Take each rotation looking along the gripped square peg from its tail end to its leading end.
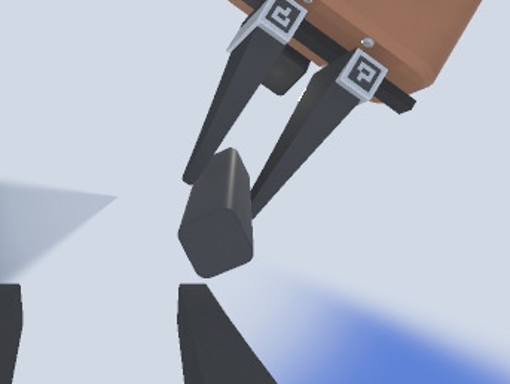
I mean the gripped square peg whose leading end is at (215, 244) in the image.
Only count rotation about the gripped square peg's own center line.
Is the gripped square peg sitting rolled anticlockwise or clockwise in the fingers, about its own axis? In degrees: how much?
28° anticlockwise
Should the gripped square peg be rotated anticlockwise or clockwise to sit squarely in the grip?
Clockwise
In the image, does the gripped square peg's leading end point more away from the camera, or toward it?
Toward
